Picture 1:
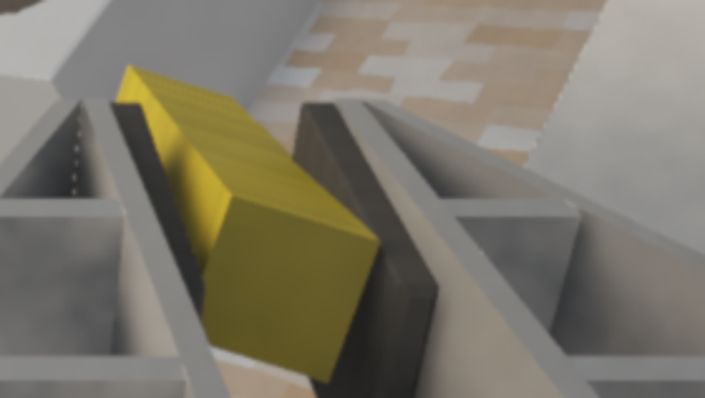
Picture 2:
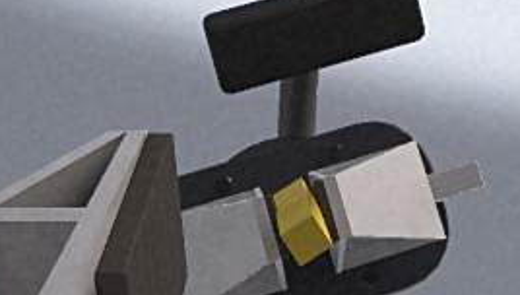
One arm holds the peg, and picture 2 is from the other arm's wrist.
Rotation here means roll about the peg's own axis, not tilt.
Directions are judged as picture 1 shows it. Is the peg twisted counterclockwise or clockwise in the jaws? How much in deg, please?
Clockwise, 17°

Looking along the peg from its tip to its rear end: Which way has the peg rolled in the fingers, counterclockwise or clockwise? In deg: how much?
Counterclockwise, 17°
